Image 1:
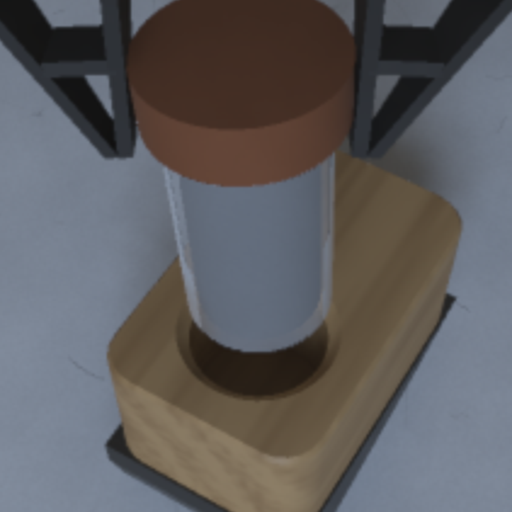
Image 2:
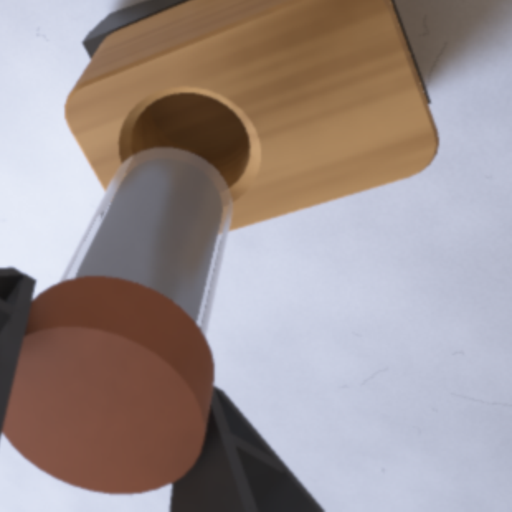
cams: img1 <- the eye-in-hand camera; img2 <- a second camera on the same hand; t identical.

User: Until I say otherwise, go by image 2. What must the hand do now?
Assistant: Swing the held sample tube's back end 2° right, pivoting on its leading end. Shift the held sample tube 0.0008 m right and 0.0025 m towards the camera. Then slide it straight in.
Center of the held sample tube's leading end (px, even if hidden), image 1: (259, 295)
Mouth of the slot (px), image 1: (258, 329)
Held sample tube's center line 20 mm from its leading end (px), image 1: (253, 209)
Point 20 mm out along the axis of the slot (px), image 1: (258, 253)
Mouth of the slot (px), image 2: (188, 152)
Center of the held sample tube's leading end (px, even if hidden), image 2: (171, 200)
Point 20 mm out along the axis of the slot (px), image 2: (173, 211)
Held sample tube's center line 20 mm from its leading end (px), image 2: (146, 269)
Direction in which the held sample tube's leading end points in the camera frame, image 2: [0.19, -0.42, 0.89]
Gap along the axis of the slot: 0.0131 m
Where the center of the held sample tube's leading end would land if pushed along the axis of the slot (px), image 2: (181, 162)
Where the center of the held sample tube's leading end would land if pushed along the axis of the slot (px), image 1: (259, 343)
